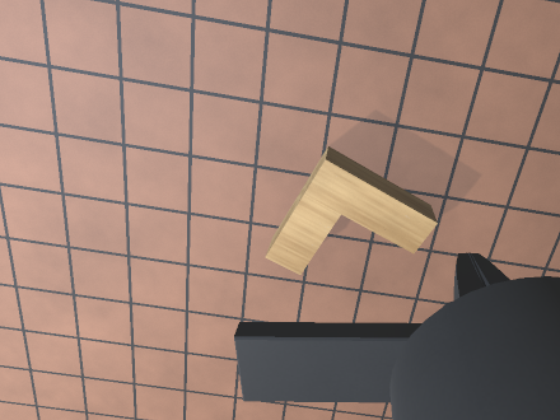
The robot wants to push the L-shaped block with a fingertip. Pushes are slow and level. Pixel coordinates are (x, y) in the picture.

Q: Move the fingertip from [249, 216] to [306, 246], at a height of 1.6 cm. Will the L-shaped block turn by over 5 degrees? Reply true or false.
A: true
